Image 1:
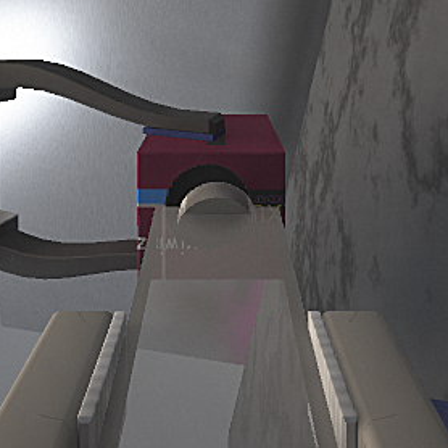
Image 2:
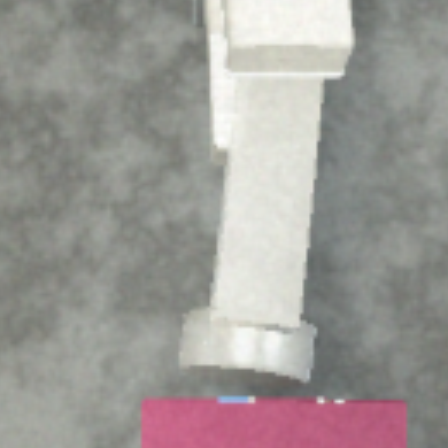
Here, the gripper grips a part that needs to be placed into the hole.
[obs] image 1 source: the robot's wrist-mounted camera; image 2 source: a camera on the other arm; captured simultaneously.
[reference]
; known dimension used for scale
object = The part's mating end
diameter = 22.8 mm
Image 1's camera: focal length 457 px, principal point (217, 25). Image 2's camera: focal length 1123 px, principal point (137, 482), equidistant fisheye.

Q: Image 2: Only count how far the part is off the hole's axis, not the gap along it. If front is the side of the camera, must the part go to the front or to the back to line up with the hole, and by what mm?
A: To the front, 2.7 mm.
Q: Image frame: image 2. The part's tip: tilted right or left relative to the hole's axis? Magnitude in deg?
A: Left, 7°
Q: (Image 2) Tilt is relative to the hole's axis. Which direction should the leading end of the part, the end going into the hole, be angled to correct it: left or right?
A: right
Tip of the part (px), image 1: (217, 216)
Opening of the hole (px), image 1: (208, 206)
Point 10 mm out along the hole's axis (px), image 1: (207, 221)
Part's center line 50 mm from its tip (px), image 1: (217, 367)
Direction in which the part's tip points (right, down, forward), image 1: [0.00, -0.15, 0.99]
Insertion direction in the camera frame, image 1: [0.00, -0.03, 1.00]
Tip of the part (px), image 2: (243, 376)
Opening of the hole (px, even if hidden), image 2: (243, 411)
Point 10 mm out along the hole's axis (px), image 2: (243, 352)
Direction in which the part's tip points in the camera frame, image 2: [-0.12, 0.99, -0.03]
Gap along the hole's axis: 6.2 mm
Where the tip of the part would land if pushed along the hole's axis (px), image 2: (243, 412)
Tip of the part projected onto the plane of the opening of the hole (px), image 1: (217, 207)
